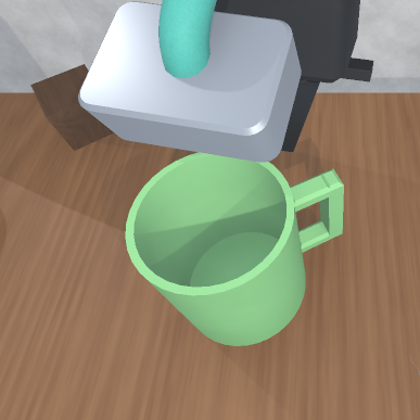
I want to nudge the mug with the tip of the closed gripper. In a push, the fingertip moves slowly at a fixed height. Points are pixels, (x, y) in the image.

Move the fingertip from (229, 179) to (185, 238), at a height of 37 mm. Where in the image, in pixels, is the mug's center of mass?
(244, 254)

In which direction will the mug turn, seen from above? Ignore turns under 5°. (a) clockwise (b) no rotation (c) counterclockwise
c
